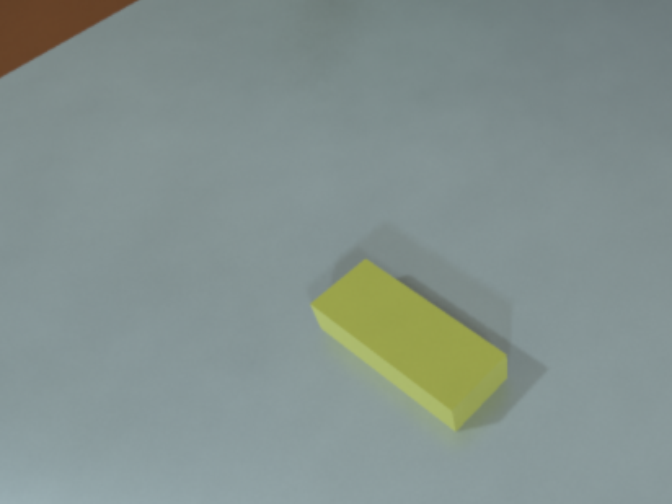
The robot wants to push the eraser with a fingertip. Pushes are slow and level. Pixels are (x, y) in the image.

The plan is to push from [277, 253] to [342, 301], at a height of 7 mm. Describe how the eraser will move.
It slides along with almost no turn.
